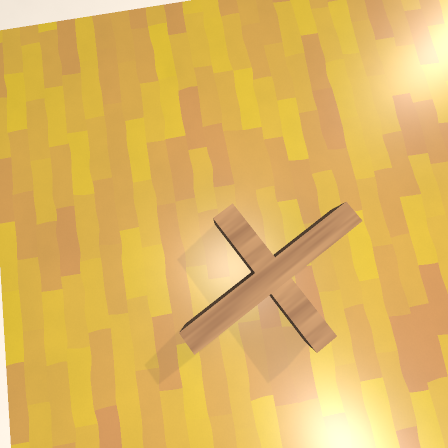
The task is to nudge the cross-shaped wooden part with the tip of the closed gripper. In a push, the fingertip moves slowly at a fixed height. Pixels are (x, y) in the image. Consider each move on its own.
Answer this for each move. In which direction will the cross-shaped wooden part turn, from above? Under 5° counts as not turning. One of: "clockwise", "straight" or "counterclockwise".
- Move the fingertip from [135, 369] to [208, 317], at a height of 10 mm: straight
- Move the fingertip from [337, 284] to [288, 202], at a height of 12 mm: counterclockwise
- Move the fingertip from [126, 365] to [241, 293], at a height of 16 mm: straight
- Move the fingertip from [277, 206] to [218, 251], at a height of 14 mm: counterclockwise
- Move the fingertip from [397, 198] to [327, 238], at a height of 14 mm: straight
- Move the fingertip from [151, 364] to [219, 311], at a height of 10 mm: straight
